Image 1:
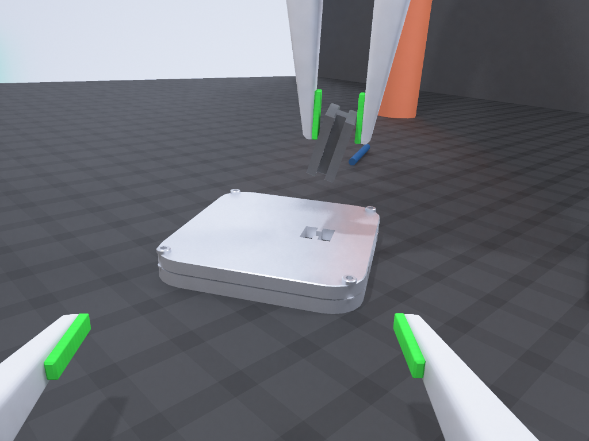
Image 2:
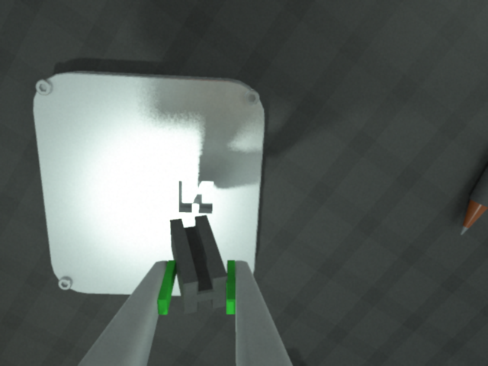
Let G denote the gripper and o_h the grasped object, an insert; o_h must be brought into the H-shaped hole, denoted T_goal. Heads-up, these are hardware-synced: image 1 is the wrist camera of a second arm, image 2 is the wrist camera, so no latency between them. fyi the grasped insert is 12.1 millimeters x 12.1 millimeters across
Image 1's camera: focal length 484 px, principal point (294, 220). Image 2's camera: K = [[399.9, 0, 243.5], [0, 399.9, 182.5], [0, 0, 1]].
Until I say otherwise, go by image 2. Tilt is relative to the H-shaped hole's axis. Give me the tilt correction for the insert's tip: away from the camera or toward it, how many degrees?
Away from the camera, 11°
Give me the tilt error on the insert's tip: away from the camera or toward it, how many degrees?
Toward the camera, 11°
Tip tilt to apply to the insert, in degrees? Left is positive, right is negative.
-18°
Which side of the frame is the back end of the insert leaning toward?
Right
